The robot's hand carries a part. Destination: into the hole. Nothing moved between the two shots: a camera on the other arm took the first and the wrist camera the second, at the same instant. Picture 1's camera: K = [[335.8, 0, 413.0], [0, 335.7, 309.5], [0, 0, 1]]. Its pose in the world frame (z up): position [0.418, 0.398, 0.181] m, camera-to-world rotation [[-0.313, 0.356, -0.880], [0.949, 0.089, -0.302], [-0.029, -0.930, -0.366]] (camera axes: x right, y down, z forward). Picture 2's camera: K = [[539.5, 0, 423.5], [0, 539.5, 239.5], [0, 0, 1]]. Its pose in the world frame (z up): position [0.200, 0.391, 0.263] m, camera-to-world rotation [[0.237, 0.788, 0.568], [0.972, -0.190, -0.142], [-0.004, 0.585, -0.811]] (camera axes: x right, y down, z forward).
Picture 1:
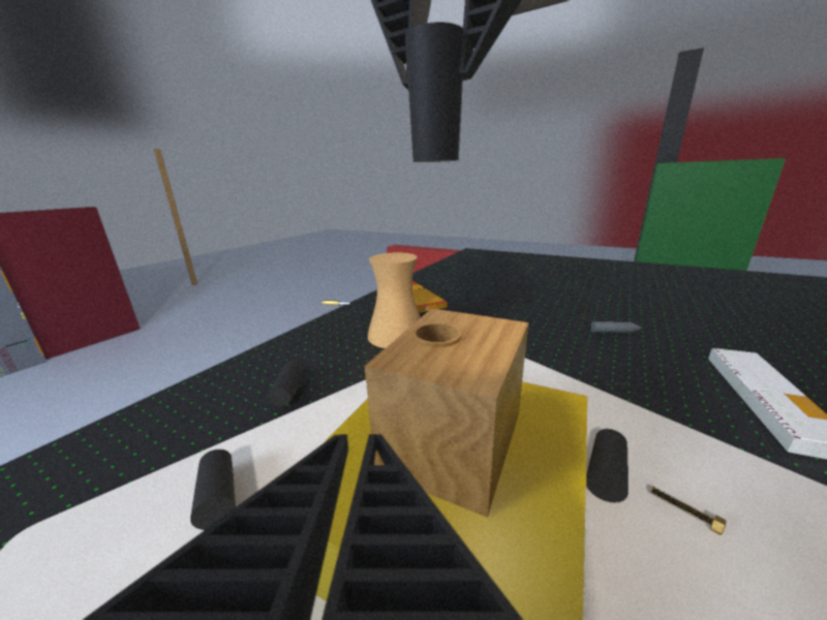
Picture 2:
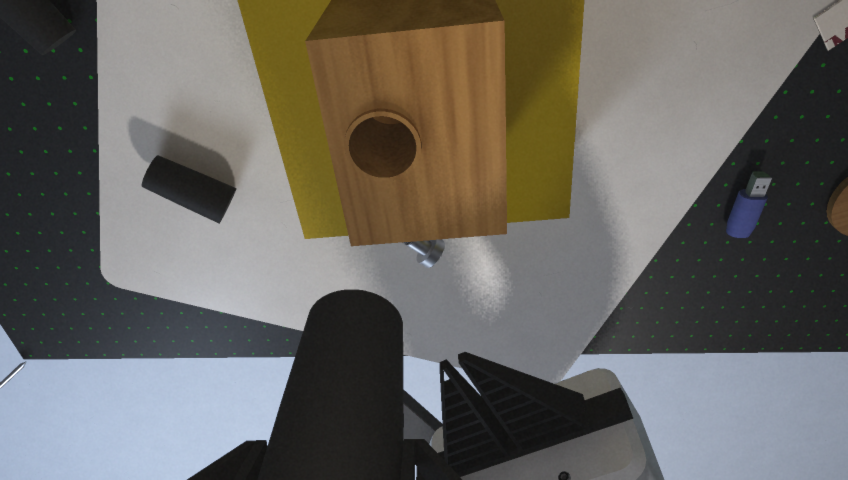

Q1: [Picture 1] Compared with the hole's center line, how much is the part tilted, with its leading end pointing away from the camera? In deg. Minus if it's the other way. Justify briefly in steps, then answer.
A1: Leading end at (435, 161)
30 mm back along its center line: (435, 75)
If it were straight, that would be at (435, 75)
The difference has a component of 0.0 px further from the camera
At about 0.74 px/mm, that's 0.0 / 0.74 = 0.0 mm
Its back end leans asin(0.0 / 30) = 0° that way
Answer: 0

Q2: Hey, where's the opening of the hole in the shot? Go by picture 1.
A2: (436, 332)

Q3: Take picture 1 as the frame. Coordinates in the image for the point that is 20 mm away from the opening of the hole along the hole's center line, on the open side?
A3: (436, 294)

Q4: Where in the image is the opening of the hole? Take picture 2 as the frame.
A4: (382, 148)

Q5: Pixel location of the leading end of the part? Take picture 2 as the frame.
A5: (355, 325)

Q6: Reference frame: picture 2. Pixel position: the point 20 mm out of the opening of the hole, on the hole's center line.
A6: (378, 179)

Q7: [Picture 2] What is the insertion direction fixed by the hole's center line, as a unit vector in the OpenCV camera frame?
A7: [0.00, -0.59, 0.81]

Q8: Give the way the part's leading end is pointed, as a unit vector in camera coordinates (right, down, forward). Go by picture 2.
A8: [0.00, -0.59, 0.81]

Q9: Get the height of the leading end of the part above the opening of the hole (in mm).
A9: 78.3

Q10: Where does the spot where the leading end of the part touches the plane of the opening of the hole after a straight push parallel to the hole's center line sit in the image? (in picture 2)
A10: (382, 148)

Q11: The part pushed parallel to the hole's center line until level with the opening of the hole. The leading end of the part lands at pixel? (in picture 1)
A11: (436, 332)
